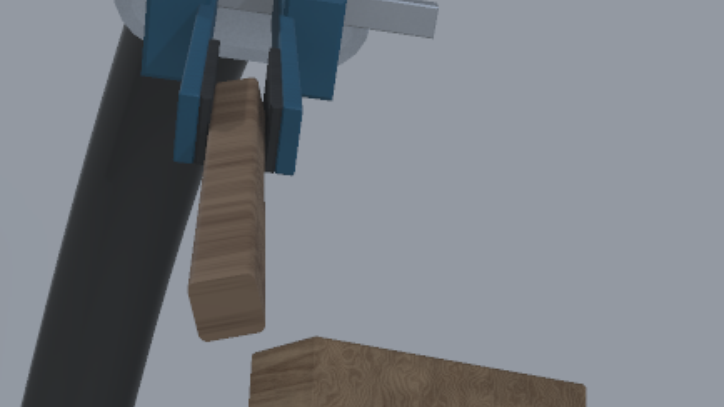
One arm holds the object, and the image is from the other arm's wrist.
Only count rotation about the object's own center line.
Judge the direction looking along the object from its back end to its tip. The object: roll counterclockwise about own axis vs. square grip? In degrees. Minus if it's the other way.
-17
